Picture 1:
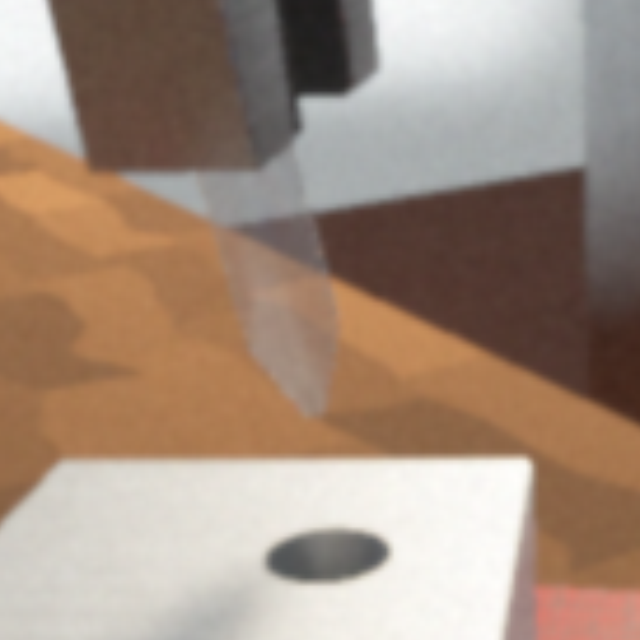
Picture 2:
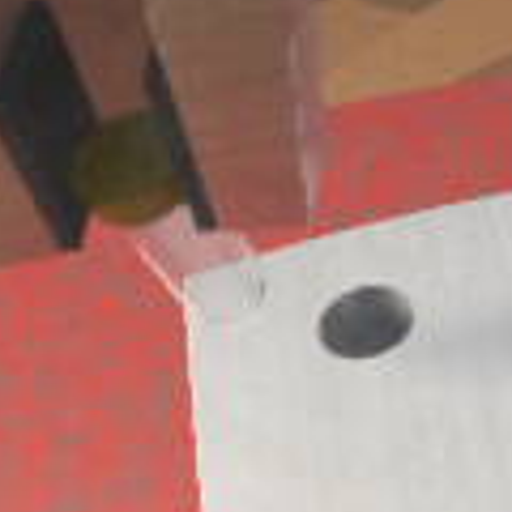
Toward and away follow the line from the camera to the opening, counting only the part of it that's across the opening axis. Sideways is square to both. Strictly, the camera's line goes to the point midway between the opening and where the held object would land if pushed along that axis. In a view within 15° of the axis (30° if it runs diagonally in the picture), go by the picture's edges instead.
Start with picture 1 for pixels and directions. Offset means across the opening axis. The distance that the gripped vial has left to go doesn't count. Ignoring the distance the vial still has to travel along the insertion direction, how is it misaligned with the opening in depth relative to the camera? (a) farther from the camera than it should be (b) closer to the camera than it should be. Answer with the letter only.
a
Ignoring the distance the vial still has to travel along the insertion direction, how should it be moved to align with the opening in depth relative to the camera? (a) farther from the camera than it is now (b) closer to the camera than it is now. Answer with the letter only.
b
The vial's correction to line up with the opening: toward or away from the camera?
Toward
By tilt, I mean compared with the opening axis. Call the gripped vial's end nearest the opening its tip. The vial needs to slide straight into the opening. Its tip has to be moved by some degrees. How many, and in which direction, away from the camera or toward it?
3 degrees, away from the camera.
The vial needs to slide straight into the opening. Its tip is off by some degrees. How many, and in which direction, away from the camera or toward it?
3 degrees, toward the camera.
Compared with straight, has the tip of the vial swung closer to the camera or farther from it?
closer
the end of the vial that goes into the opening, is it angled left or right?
right
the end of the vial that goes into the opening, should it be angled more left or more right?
left
